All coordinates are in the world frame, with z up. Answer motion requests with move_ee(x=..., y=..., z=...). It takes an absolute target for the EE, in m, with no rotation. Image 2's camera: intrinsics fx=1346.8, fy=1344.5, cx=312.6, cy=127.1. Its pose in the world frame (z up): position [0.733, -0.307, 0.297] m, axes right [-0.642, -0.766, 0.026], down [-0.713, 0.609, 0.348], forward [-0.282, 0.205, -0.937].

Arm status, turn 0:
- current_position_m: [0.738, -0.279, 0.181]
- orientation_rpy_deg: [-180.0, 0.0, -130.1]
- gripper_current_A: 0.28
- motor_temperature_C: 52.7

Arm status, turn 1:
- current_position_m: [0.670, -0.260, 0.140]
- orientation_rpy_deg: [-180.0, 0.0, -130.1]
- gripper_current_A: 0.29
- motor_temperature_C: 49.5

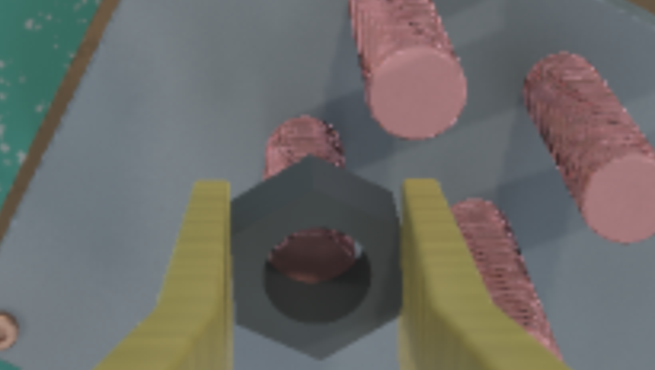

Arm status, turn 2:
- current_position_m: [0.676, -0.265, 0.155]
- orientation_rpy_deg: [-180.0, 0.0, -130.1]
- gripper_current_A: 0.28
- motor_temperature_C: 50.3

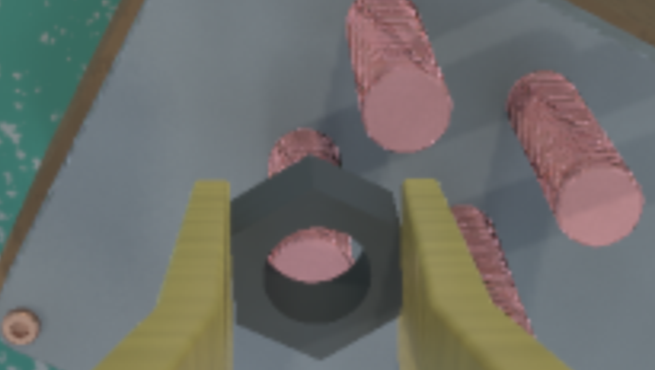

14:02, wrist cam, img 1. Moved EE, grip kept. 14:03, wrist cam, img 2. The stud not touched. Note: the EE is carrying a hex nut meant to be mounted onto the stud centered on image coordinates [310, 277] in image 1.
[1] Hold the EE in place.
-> move_ee(x=0.676, y=-0.265, z=0.155)

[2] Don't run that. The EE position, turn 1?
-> [0.670, -0.260, 0.140]
